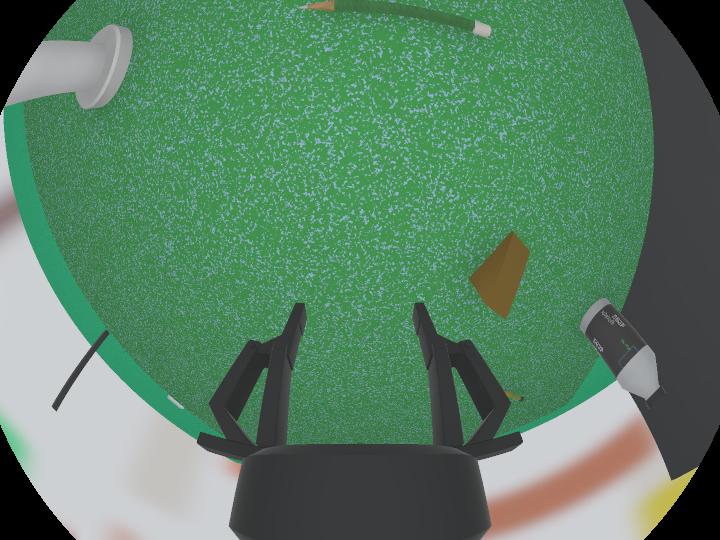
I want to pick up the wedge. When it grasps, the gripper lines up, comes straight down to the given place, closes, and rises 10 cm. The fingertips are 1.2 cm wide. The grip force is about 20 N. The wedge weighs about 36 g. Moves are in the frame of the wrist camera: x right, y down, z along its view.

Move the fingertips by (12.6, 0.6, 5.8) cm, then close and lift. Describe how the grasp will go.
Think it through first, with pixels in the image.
Open fingertips: (461, 304) and (519, 301)
Their height above the table: 1.2 cm
Way in: clear.
The fingers overlap it by 2.6 cm from their tips.
They only catch its edge, so the first finger pushes it aside.
Answer: A finger catches its edge, and pushes it aside.

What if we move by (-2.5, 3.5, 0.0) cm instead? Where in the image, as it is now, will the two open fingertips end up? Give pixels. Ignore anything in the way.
(272, 360) and (373, 364)

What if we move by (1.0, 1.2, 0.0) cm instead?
(321, 329) and (427, 328)

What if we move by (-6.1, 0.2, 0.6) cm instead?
(226, 308) and (316, 311)

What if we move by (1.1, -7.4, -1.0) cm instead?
(321, 187) and (432, 189)

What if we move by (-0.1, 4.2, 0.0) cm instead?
(307, 371) and (409, 371)

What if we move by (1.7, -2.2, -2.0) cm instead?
(329, 277) and (451, 276)
